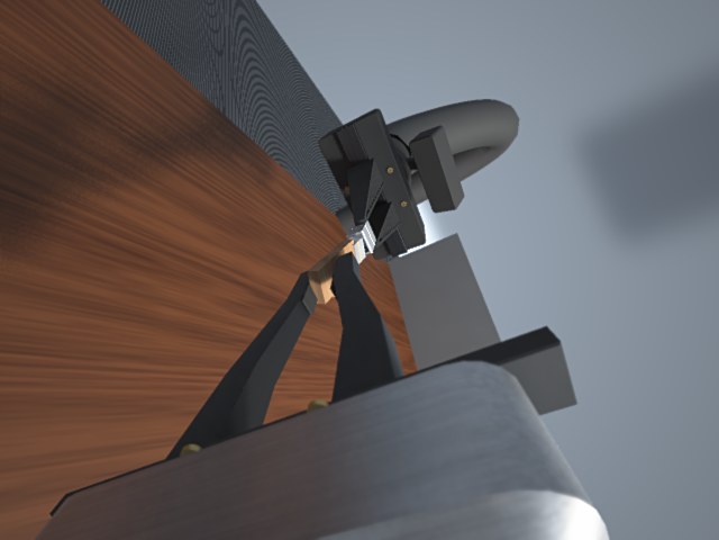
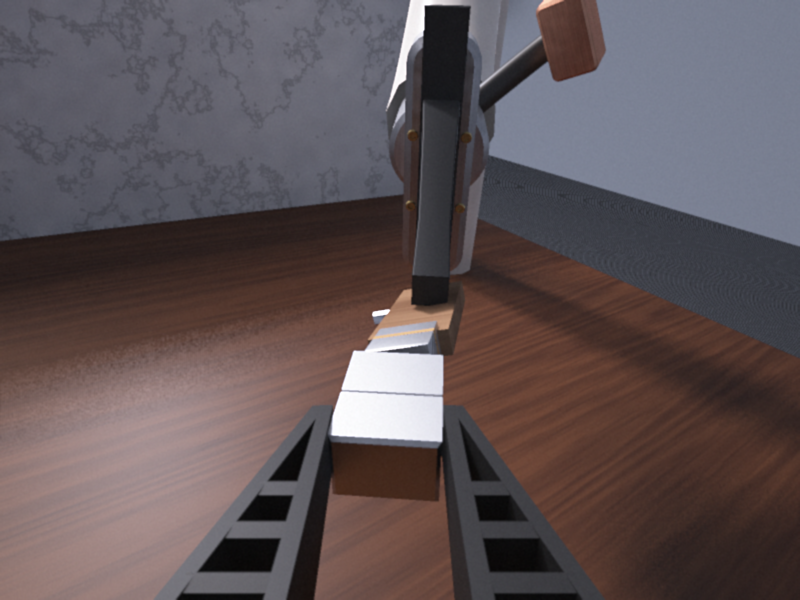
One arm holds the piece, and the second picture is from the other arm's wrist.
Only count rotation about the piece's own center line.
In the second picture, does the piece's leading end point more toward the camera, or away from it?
toward
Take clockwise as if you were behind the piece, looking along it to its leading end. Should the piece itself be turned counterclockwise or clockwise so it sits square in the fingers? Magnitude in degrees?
counterclockwise, 17 deg
